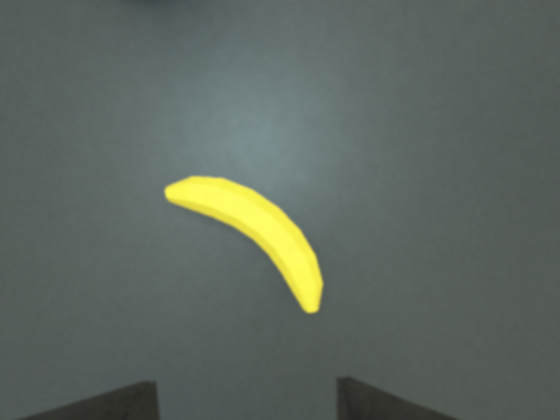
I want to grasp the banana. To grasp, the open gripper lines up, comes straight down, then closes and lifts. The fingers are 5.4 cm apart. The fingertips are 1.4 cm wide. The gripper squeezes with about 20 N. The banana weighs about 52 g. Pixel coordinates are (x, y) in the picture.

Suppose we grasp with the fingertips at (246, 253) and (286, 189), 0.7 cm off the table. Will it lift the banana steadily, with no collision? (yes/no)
yes
